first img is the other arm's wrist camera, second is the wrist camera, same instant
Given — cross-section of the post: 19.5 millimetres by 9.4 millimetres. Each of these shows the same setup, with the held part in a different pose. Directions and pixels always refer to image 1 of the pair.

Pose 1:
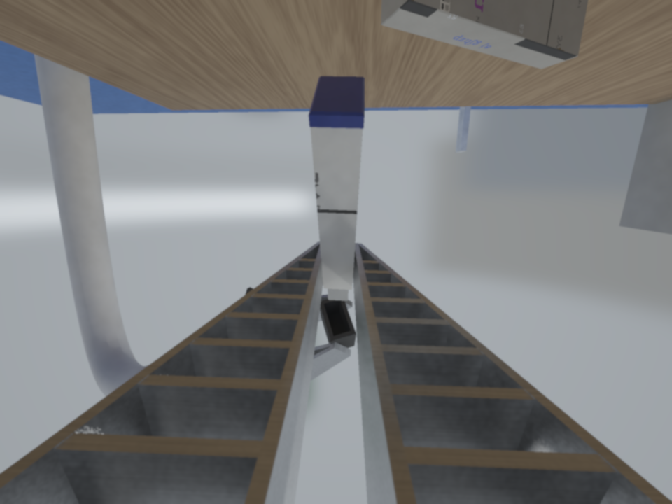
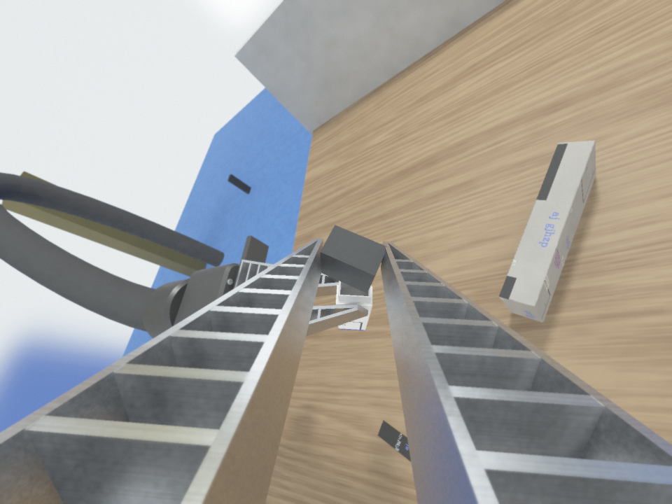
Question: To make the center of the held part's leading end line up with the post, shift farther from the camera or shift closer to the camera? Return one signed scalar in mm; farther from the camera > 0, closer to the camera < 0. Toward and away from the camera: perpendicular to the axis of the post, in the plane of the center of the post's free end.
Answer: +3.4
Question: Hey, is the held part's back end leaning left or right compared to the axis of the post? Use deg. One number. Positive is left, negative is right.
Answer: 0.0
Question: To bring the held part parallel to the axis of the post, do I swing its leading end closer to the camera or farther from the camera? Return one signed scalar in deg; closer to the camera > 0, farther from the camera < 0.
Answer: -4.4

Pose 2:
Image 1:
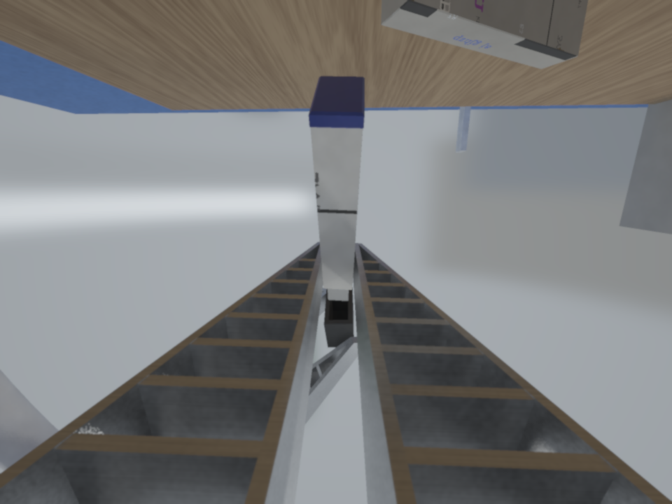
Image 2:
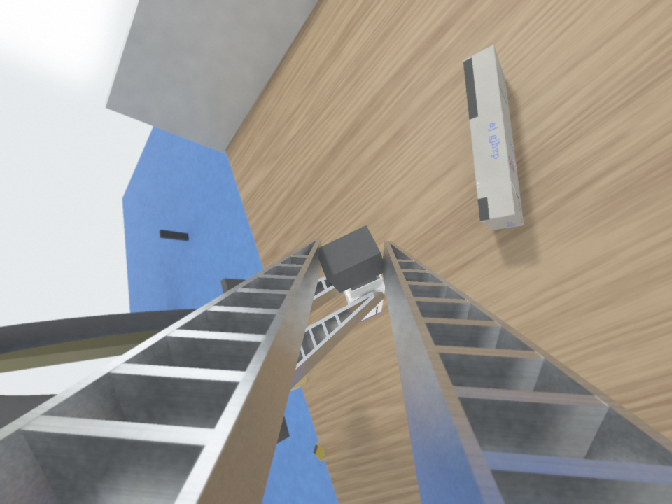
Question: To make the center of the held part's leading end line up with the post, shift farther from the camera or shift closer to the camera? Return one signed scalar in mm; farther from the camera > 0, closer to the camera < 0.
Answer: +2.5
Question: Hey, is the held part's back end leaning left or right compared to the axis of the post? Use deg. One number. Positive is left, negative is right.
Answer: -3.5
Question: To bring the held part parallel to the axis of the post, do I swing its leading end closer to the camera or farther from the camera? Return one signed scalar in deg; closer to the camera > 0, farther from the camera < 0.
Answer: +8.2
